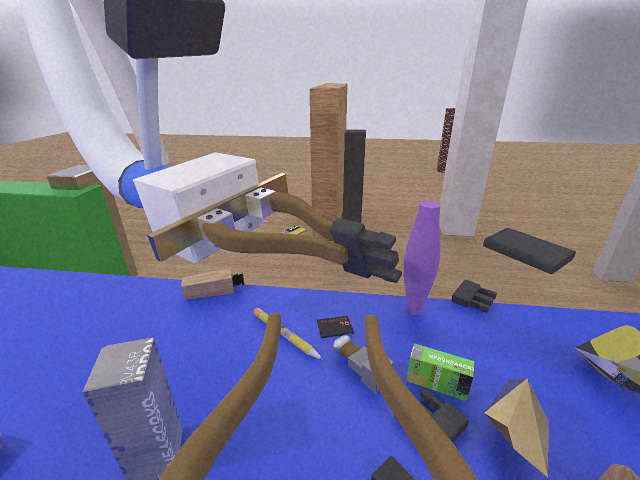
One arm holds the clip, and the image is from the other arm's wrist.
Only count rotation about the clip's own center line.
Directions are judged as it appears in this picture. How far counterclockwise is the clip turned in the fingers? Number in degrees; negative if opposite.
18
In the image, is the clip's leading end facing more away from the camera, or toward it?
toward
